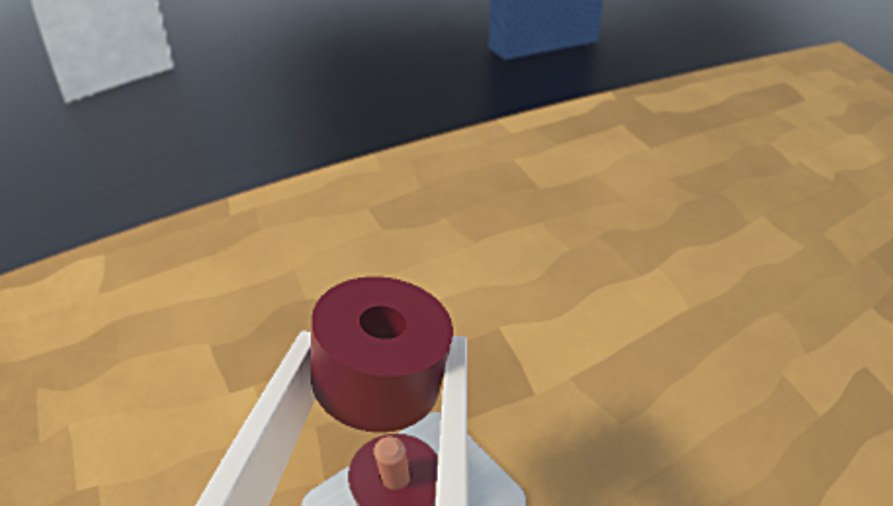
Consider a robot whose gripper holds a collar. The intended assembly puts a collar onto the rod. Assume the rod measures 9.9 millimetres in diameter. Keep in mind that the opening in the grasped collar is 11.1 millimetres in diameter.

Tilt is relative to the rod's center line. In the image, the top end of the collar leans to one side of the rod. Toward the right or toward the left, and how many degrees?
Toward the right, 12.2°
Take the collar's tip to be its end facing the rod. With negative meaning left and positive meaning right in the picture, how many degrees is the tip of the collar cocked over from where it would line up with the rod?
-12.2°
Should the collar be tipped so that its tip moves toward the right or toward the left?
Its tip should move toward the right.
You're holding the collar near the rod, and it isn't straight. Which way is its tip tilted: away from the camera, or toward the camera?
toward
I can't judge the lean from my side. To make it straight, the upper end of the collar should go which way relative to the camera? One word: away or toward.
toward
